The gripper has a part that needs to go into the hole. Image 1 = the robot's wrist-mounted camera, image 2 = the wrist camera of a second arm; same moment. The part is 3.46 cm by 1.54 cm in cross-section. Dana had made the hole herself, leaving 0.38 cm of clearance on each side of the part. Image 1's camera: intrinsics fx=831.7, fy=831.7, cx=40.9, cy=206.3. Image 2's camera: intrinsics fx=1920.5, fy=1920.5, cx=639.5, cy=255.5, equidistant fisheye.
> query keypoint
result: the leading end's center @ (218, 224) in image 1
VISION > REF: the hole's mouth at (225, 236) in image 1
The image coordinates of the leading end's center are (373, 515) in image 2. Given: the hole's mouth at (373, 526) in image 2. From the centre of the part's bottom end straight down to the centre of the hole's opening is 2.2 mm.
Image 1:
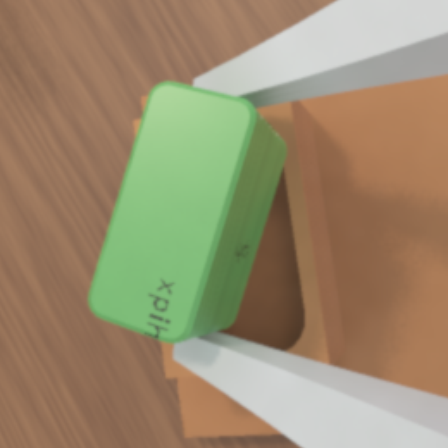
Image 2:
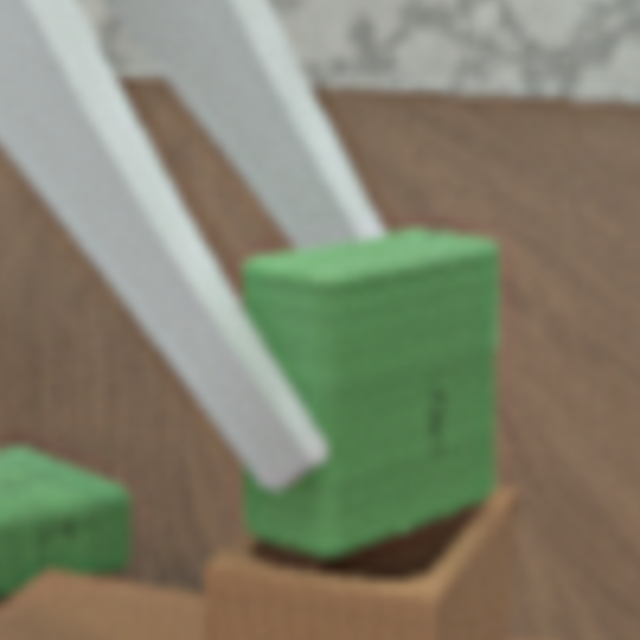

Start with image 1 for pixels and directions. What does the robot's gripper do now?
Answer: Twist the part 25° anticlockwise, as seen from its rear end. Then push it straight in.
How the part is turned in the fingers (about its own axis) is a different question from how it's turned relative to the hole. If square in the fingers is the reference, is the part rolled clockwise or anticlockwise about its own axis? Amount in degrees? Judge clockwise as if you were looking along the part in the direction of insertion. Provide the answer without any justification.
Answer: 13° clockwise
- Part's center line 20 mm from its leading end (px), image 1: (191, 216)
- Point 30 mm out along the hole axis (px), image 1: (178, 233)
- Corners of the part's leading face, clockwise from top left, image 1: (208, 122), (286, 142), (229, 328), (153, 302)
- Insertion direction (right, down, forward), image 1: [0.43, 0.05, 0.90]
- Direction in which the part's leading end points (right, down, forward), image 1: [0.40, 0.08, 0.91]
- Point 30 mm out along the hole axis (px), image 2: (384, 297)
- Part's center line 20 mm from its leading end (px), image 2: (374, 362)
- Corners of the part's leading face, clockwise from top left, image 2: (243, 533), (413, 477), (495, 497), (328, 558)
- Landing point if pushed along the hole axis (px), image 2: (372, 531)
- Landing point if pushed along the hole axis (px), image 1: (221, 224)
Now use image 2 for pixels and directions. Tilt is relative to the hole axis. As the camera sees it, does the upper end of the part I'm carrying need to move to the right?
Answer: Yes
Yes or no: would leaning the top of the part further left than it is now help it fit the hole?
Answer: no
